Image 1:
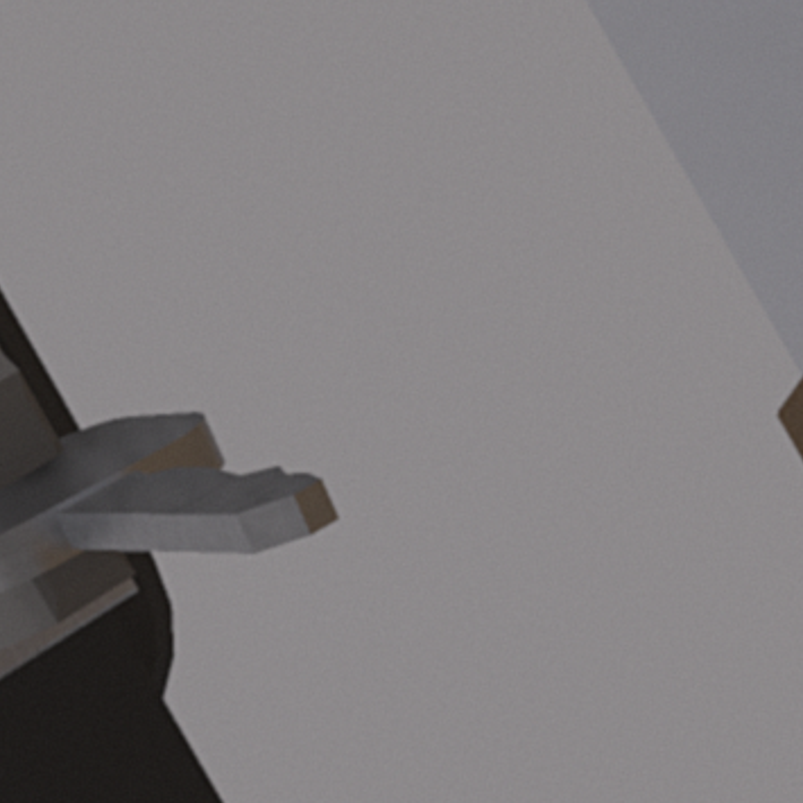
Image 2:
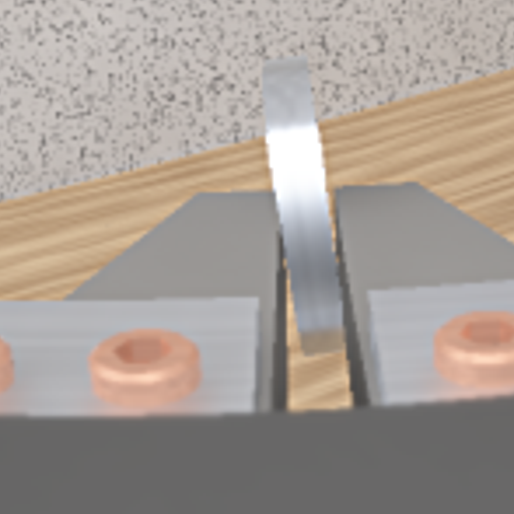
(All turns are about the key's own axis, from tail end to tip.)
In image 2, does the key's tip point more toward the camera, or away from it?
away
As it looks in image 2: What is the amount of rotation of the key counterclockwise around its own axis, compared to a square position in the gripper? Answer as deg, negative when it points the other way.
5
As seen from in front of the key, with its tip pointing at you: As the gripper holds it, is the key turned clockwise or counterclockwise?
clockwise
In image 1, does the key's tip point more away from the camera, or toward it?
toward
